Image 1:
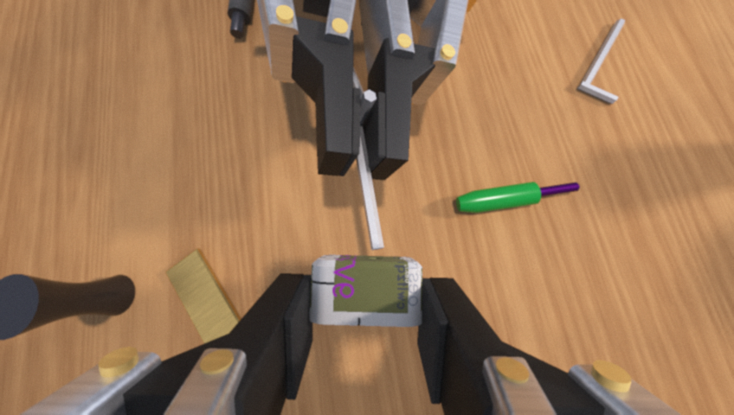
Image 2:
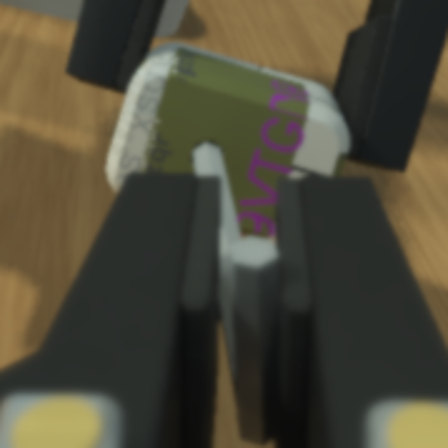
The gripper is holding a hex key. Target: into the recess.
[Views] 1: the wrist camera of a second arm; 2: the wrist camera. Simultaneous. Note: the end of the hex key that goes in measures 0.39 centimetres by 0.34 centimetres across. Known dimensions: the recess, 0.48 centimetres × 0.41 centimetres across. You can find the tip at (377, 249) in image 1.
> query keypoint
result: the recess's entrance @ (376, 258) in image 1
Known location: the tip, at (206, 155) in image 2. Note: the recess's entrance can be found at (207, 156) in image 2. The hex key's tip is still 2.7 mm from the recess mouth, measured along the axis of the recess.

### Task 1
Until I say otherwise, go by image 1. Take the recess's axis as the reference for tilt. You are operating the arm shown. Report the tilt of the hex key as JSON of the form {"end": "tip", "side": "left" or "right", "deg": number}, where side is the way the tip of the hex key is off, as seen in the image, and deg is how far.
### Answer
{"end": "tip", "side": "right", "deg": 11}
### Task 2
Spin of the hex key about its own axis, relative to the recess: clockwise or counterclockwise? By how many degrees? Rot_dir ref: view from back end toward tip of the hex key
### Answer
counterclockwise, 19°
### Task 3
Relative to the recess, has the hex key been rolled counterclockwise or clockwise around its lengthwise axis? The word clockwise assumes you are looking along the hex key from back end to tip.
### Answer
counterclockwise
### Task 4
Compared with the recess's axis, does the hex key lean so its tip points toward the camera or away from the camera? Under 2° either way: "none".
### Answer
toward
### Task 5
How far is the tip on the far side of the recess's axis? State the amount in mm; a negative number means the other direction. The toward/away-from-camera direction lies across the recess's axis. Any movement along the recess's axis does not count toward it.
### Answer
-1
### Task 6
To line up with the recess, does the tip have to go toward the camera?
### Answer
no
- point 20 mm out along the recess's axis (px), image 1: (377, 191)
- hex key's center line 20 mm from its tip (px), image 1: (366, 184)
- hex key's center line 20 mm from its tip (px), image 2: (225, 248)
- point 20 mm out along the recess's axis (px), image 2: (199, 215)
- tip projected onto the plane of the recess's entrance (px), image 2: (207, 148)
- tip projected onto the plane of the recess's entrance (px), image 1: (377, 258)
